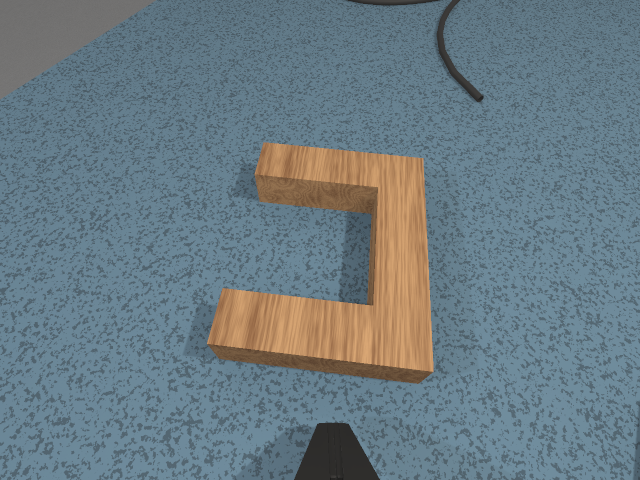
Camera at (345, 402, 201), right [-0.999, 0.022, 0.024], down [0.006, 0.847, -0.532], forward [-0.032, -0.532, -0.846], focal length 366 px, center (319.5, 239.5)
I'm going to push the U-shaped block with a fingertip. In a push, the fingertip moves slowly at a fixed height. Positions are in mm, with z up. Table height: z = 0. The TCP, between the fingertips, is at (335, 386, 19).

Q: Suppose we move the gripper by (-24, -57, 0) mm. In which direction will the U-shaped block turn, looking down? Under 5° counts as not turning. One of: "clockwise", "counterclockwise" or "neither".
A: counterclockwise

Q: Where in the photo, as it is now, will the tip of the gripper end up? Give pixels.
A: (372, 306)

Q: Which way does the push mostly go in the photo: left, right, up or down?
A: up

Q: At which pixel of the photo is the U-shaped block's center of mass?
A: (349, 250)

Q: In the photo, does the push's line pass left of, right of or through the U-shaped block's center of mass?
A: Right of it
